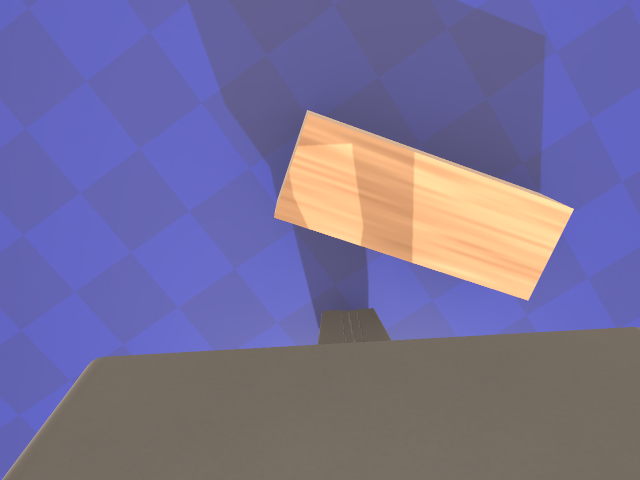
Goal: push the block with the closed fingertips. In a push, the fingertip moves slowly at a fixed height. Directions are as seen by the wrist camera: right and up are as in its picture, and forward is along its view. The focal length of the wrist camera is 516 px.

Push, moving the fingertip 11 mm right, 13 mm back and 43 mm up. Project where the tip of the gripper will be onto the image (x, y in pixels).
(394, 178)

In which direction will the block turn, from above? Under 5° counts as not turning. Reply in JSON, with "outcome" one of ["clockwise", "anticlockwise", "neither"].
{"outcome": "clockwise"}

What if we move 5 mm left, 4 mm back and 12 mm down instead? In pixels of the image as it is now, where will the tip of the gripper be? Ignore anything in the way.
(329, 380)

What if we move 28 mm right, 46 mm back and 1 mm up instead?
(505, 374)
